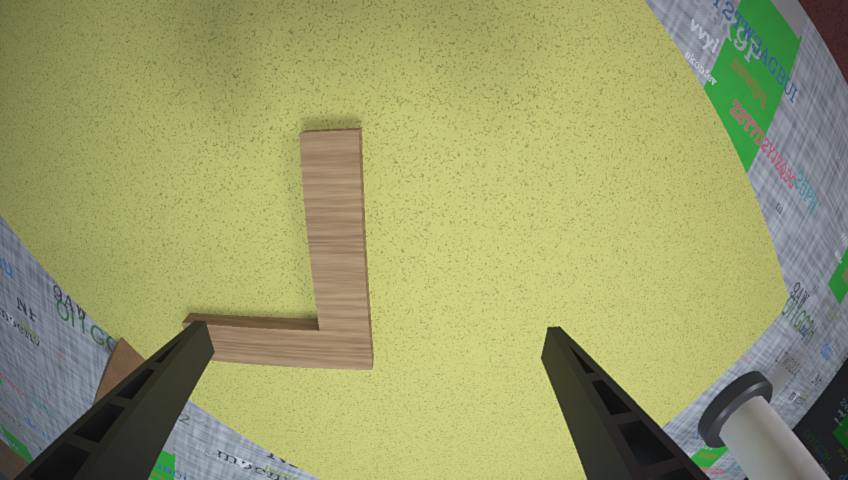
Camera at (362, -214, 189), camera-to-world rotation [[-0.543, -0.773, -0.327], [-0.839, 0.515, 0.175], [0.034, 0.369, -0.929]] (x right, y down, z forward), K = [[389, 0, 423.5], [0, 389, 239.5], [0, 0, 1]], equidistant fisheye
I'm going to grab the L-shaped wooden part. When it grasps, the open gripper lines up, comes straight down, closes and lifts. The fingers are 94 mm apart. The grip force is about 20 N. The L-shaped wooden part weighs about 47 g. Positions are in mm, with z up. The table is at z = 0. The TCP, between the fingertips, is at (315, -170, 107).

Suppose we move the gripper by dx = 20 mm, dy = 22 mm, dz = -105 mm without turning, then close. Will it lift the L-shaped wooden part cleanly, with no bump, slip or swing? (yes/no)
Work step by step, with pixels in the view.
Open fingertips: (247, 210) and (424, 210)
Their height above the table: 2 mm
Way in: clear.
The fingers overlap it by 10 mm from their tips.
Width at the pads: 27 mm
Once gripped, the pads press on it head-on.
Weight: about 47 g
Center of mass: (300, 297), 54 mm horizontally from the middle of where it's gripped
The pads can hold that.
Answer: yes

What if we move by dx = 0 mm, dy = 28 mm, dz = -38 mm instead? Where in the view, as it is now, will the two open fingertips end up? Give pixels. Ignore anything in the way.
(210, 309) and (447, 317)

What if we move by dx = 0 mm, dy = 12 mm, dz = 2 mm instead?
(185, 355) and (506, 368)

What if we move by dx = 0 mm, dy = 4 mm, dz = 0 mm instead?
(203, 342) and (532, 349)

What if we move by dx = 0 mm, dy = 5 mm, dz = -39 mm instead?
(245, 283) and (499, 286)
